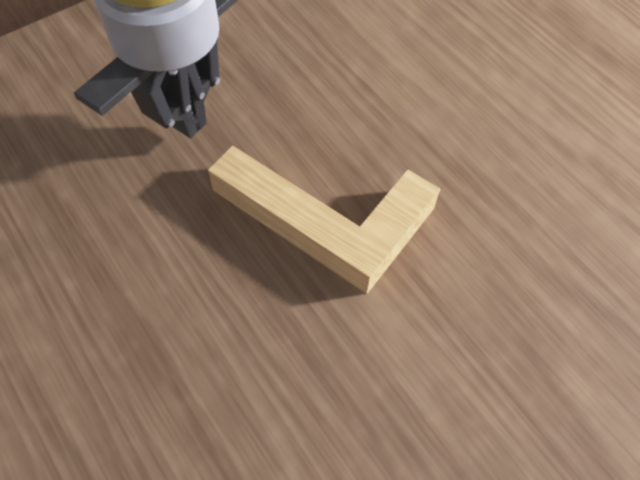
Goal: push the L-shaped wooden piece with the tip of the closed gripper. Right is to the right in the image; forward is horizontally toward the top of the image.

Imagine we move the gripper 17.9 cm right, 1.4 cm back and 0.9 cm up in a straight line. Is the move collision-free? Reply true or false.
true
